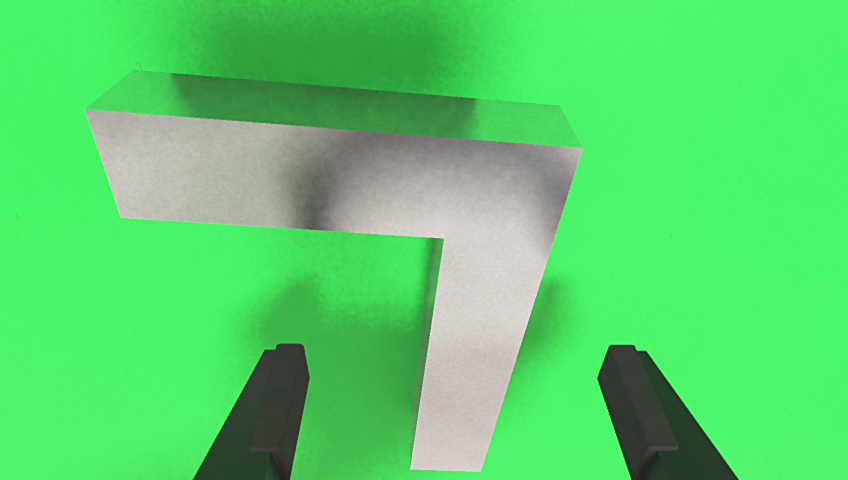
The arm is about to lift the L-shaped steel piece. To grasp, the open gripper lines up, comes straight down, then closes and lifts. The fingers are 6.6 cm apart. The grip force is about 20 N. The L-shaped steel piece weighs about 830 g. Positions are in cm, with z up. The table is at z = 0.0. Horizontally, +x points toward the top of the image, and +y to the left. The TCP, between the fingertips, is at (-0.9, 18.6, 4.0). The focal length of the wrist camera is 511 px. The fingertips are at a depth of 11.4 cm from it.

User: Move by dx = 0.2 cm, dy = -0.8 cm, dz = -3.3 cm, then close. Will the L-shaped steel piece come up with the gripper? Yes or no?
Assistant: Yes

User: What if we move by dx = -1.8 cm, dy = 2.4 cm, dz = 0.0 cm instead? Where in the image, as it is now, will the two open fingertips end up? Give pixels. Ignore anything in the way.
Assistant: (219, 410) and (488, 410)

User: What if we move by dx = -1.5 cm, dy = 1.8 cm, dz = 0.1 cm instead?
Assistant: (242, 405) and (517, 404)

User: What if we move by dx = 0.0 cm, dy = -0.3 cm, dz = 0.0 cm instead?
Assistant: (321, 360) and (615, 361)

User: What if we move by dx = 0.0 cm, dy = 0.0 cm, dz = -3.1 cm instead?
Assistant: (326, 268) and (569, 269)
